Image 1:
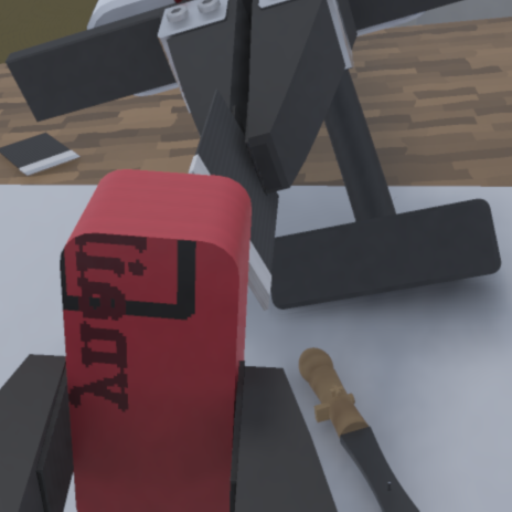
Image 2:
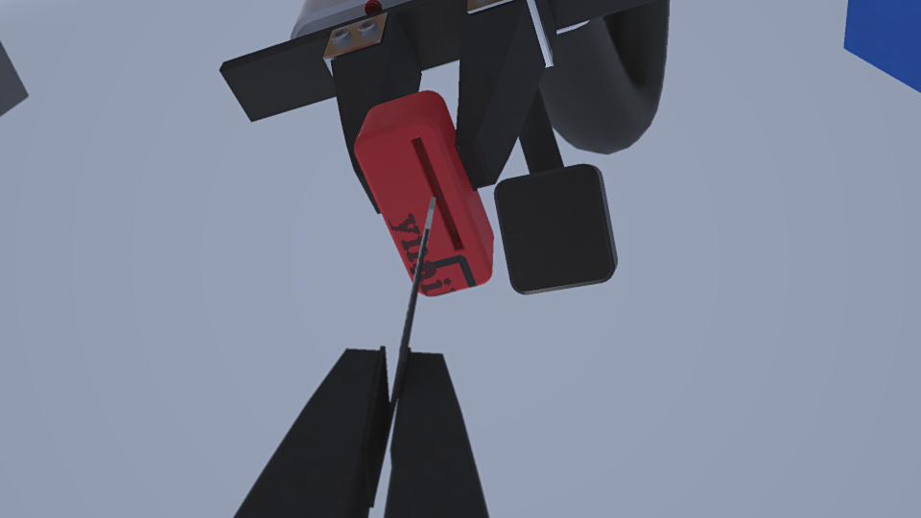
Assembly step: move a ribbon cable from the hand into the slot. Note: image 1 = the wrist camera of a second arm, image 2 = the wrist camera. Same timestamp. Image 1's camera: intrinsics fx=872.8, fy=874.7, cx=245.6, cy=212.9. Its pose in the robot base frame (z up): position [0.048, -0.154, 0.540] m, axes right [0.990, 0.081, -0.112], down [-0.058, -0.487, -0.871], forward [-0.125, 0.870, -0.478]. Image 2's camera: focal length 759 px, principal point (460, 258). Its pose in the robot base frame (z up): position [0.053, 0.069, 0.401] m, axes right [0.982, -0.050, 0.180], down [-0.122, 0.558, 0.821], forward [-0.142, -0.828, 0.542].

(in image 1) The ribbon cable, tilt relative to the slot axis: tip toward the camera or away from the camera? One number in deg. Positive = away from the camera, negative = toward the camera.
1
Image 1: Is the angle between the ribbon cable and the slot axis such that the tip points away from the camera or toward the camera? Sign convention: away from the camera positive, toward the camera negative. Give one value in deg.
1
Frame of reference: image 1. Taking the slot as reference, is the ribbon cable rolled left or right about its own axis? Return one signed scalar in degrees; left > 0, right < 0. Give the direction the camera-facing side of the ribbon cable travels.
31
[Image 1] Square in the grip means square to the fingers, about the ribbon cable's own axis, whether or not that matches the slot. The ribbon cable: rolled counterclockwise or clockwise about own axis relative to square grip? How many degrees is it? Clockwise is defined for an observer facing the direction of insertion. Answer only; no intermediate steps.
Clockwise, 11°
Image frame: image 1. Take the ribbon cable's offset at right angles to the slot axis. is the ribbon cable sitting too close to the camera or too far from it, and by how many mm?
too far from the camera, 3 mm
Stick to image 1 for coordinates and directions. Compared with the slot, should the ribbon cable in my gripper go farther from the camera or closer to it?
It should go closer to the camera.
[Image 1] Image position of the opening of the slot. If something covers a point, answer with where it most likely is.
(205, 343)
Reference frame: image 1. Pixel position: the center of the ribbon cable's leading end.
(228, 248)
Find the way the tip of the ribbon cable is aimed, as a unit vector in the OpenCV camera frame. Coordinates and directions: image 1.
[-0.08, 0.47, -0.88]
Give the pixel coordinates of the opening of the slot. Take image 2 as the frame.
(438, 196)
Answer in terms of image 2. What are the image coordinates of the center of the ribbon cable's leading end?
(419, 261)
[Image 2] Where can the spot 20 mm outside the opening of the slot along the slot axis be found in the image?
(429, 247)
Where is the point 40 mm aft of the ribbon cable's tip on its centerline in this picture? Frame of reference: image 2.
(387, 434)
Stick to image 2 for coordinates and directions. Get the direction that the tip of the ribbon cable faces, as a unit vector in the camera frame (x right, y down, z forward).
[0.06, -0.54, 0.84]
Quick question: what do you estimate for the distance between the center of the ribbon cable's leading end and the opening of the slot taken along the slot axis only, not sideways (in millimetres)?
29 mm
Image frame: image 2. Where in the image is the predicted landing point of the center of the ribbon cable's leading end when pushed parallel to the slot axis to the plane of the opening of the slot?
(434, 186)
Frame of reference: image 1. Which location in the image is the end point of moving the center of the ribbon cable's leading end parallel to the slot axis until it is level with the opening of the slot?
(204, 359)
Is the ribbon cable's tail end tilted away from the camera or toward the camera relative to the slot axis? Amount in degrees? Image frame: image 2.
Away, 1°
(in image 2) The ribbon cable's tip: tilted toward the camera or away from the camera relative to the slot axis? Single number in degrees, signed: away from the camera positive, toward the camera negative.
-1
